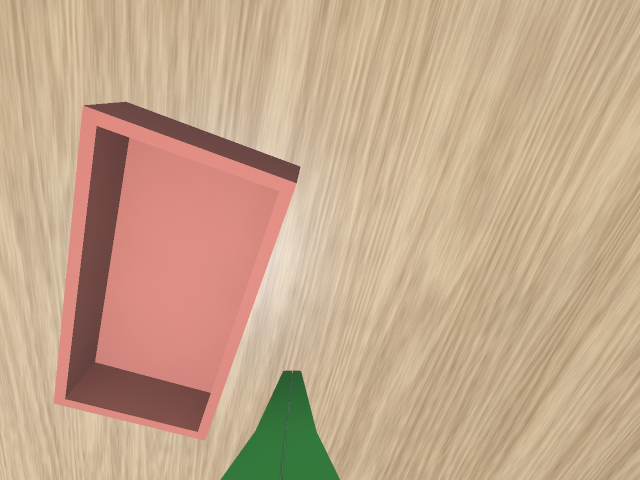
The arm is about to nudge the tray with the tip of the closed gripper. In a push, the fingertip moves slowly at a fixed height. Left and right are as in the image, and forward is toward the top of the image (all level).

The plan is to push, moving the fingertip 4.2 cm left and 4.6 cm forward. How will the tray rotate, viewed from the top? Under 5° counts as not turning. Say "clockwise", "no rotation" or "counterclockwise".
no rotation
